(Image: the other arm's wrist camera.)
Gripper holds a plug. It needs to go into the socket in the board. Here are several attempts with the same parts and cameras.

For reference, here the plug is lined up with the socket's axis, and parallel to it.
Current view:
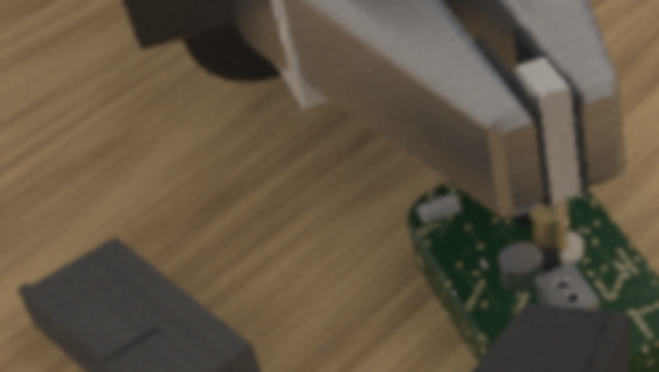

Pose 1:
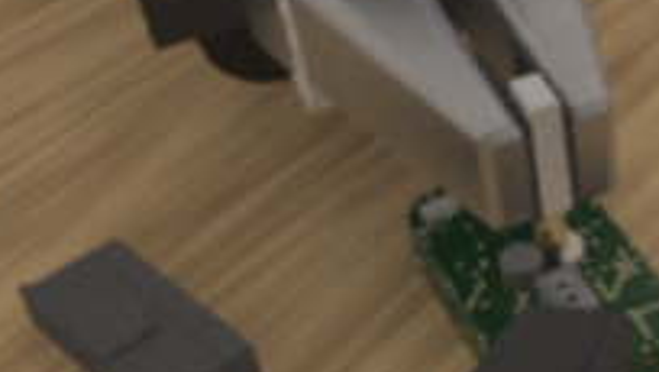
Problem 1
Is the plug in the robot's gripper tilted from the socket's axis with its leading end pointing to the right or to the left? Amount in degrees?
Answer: 0.6° right
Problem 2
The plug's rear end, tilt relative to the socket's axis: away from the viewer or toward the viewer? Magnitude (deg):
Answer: 1.3° away
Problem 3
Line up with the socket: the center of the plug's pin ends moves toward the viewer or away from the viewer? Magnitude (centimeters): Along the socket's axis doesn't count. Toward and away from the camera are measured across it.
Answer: 0.04 cm toward
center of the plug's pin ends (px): (552, 233)
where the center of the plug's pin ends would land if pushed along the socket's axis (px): (559, 288)

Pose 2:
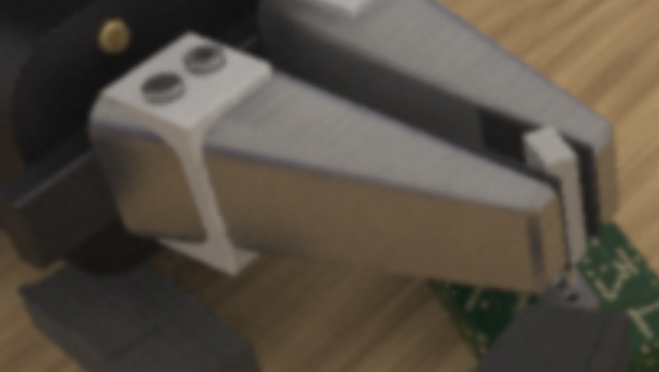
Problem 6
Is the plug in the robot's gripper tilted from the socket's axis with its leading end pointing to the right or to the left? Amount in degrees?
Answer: 0.3° right
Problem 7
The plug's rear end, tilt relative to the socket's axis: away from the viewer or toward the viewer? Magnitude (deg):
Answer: 0.0°
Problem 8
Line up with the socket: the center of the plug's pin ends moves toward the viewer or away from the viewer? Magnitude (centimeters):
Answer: 0.01 cm toward
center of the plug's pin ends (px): (565, 276)
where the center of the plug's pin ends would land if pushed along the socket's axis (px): (567, 289)

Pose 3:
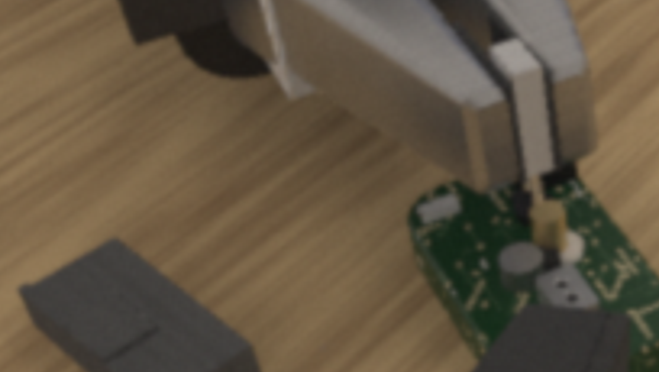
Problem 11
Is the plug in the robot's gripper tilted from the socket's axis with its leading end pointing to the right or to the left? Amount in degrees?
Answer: 0.0°
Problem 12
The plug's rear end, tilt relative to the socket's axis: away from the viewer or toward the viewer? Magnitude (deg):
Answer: 0.0°
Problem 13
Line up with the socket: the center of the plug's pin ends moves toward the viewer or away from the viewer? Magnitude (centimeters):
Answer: 0.99 cm toward
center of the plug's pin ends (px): (533, 194)
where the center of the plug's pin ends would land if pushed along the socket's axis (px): (540, 249)

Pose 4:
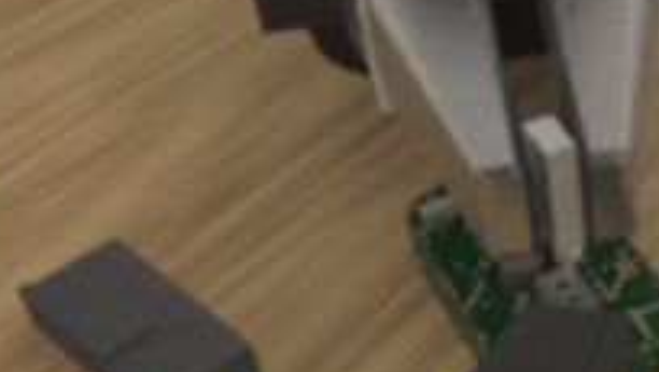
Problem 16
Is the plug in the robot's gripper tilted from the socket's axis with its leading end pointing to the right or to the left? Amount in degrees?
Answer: 0.1° right
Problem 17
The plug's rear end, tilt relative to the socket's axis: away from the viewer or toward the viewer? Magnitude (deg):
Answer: 0.0°
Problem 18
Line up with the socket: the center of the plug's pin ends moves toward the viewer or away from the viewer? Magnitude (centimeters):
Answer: 0.01 cm toward
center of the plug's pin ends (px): (564, 267)
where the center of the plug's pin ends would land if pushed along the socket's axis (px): (567, 289)

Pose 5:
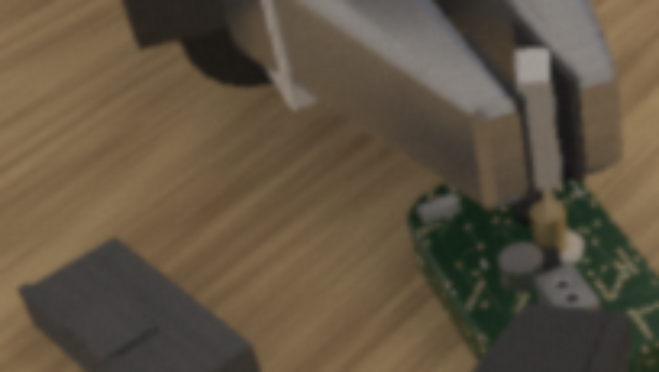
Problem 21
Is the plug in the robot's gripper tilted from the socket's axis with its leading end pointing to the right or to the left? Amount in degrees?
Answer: 0.0°
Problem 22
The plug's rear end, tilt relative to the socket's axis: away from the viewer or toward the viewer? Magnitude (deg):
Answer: 0.0°
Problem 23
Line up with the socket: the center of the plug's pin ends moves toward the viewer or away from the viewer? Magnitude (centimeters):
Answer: 0.30 cm toward
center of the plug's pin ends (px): (549, 206)
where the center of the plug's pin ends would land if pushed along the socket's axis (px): (558, 277)

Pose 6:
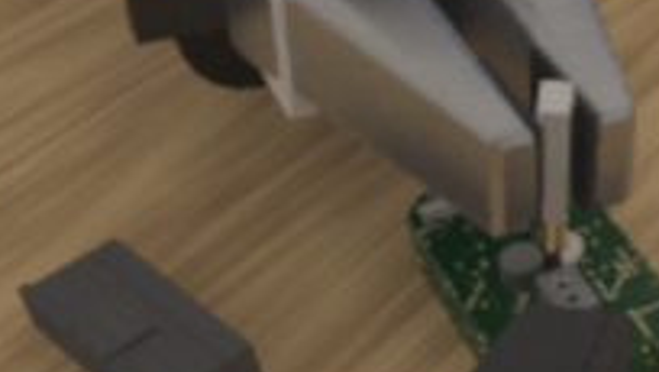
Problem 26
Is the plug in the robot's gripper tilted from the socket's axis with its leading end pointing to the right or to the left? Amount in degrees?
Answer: 6.4° left
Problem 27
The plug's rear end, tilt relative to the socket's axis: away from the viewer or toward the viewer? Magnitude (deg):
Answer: 2.6° away
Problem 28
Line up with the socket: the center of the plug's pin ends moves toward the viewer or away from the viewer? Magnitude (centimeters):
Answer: 0.09 cm away
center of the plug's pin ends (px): (551, 241)
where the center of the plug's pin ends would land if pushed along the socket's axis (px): (558, 294)

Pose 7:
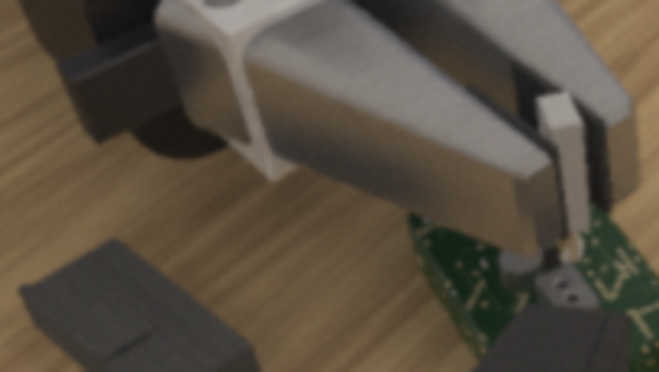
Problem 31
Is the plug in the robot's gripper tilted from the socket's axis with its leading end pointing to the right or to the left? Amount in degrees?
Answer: 1.0° left
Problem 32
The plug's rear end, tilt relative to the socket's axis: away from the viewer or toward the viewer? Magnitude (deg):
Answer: 2.0° away
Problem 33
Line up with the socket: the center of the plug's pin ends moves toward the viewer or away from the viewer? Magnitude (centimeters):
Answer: 0.09 cm away
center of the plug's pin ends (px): (571, 250)
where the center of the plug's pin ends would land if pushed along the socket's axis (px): (576, 292)
